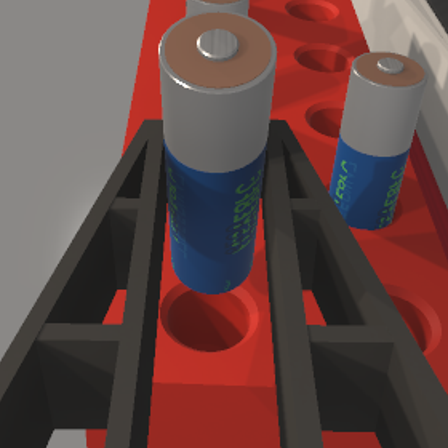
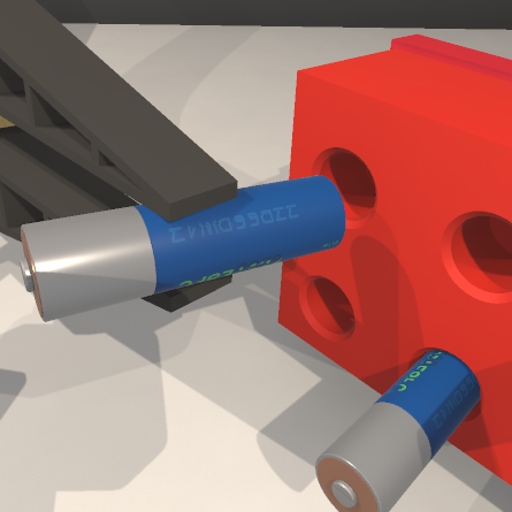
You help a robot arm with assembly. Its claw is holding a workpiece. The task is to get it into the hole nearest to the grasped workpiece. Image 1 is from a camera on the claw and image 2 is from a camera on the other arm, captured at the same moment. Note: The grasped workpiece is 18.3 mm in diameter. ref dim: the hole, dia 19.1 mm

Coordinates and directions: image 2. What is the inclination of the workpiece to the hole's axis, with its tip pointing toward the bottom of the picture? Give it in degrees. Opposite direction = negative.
+12
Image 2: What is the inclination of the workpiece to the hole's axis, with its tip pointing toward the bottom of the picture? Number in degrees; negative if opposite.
+12
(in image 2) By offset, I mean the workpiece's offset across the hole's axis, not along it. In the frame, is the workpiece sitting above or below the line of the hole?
Below
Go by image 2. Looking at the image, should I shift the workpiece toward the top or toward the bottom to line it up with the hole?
Shift it toward the top of the image.
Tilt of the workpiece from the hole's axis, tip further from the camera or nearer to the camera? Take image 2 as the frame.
Nearer
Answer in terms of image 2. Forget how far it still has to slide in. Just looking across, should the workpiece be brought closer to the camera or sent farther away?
farther away
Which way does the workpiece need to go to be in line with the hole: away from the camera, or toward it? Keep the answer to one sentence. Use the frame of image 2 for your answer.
It needs to go away from the camera.
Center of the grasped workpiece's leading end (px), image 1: (212, 257)
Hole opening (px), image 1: (209, 312)
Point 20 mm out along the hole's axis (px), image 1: (213, 248)
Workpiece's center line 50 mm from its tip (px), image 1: (216, 112)
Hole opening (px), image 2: (342, 189)
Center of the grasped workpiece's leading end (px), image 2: (325, 211)
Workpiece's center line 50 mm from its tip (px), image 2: (115, 256)
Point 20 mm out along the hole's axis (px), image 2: (290, 213)
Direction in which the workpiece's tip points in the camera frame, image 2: [0.83, -0.20, 0.52]
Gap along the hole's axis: 12.8 mm
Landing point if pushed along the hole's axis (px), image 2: (356, 195)
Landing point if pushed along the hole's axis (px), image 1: (209, 297)
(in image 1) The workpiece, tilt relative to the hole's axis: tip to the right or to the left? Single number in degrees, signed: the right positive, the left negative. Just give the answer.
+1
